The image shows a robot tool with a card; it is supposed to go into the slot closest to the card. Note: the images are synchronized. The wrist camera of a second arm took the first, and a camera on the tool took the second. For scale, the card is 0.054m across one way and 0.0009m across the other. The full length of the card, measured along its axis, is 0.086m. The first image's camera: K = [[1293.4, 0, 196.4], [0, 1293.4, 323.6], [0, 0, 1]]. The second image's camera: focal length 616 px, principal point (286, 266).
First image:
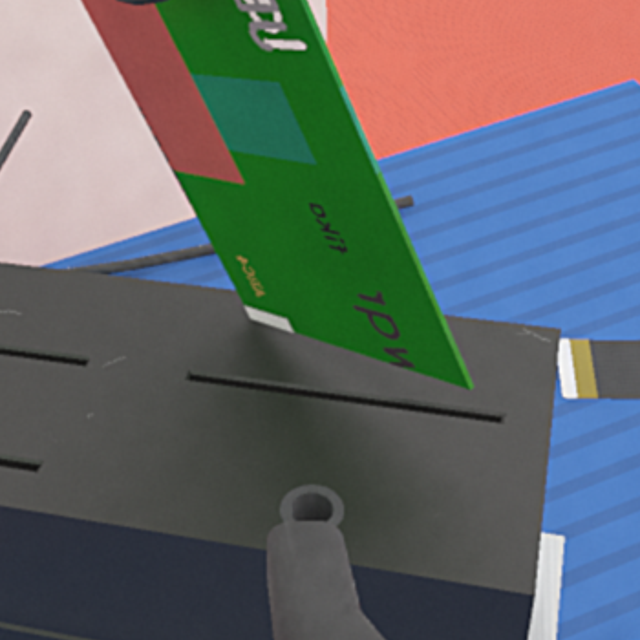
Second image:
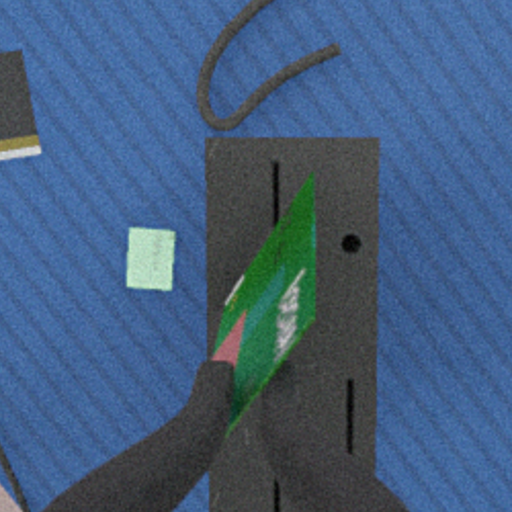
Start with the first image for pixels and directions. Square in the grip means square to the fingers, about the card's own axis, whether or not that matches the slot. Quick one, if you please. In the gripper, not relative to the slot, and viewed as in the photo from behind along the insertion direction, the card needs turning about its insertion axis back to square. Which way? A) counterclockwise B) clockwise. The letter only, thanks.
A

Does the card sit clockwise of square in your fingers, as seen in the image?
Yes

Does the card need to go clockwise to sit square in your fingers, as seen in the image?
No

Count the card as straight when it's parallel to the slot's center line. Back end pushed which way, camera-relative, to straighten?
Toward the camera.

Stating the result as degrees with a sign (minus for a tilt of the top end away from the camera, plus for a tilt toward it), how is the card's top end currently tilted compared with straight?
-6°

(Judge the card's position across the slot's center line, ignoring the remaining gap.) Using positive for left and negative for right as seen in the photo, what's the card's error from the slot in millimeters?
-1.9 mm

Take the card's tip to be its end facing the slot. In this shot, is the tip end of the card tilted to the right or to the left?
It's tilted to the right.

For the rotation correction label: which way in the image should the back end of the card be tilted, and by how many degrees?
Right, 21°

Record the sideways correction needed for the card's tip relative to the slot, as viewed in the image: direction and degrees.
Left, 21°

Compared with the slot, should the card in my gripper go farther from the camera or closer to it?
It should go closer to the camera.

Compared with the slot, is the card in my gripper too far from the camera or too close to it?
It's too far from the camera.

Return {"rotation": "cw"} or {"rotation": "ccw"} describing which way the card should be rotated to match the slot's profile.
{"rotation": "ccw"}
